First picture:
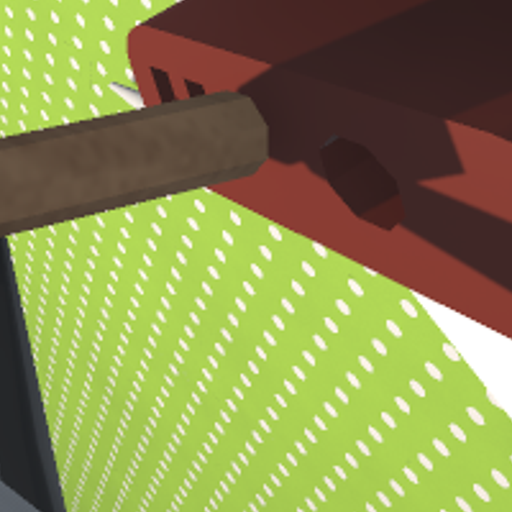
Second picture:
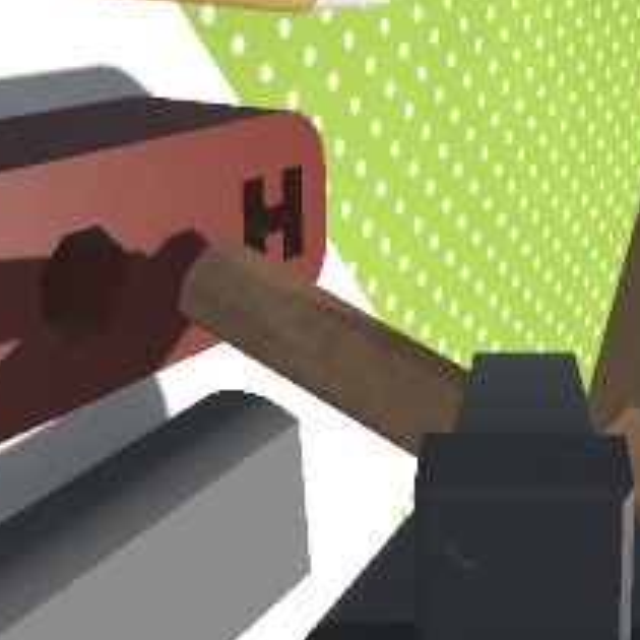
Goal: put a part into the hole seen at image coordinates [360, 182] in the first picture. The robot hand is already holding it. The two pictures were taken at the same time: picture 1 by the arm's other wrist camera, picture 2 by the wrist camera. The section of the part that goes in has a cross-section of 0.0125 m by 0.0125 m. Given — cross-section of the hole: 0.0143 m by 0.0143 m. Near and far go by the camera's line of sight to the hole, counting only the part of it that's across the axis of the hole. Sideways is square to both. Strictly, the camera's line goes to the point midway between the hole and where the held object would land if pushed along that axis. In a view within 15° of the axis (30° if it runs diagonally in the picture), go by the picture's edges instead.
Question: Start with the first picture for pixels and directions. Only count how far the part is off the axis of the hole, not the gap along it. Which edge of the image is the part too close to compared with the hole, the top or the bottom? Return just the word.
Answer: top

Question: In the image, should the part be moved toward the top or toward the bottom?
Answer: Bottom

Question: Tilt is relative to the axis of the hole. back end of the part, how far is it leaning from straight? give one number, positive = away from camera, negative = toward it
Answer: -11°

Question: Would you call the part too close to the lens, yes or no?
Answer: No

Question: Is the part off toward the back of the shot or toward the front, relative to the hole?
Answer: Toward the back

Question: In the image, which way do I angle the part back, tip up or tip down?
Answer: Tip up

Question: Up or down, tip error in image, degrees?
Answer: Down 15°
